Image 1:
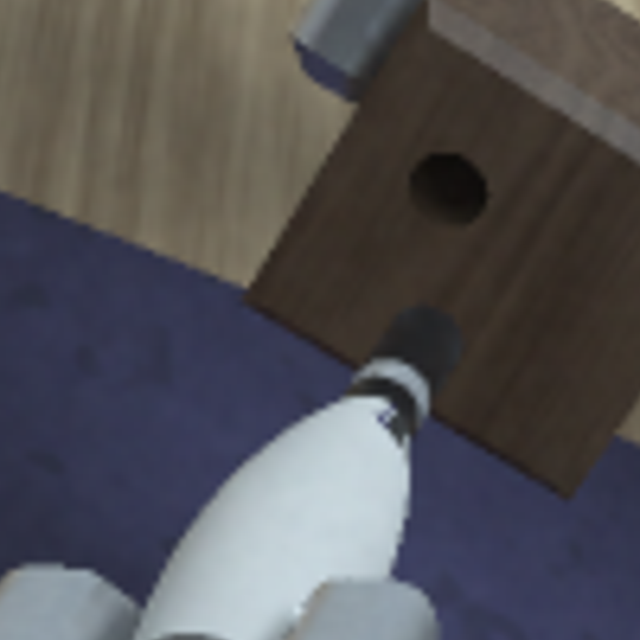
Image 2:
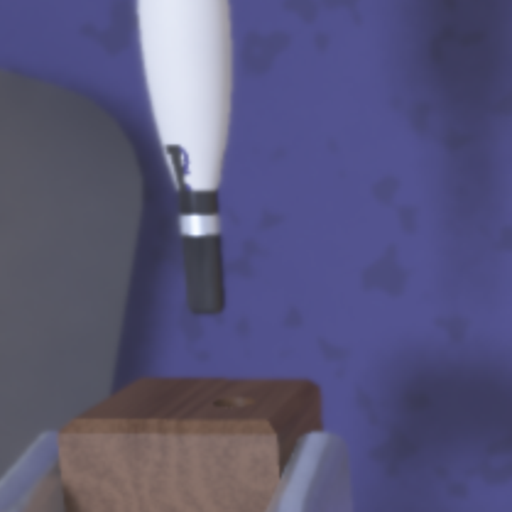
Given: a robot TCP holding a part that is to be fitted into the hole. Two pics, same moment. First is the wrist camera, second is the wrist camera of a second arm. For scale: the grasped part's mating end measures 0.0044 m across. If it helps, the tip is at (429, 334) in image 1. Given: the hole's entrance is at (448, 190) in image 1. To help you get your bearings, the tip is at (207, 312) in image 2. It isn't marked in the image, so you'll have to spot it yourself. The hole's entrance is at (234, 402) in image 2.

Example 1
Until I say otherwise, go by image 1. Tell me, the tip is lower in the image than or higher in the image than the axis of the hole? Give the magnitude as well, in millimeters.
Lower, 5.4 mm
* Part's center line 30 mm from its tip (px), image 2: (187, 49)
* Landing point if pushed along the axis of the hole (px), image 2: (212, 394)
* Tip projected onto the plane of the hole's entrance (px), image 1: (468, 273)
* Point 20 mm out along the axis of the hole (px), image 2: (223, 231)
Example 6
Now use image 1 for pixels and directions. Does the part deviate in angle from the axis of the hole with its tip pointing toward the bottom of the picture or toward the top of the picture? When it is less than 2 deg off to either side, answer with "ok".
ok
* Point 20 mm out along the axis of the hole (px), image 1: (362, 310)
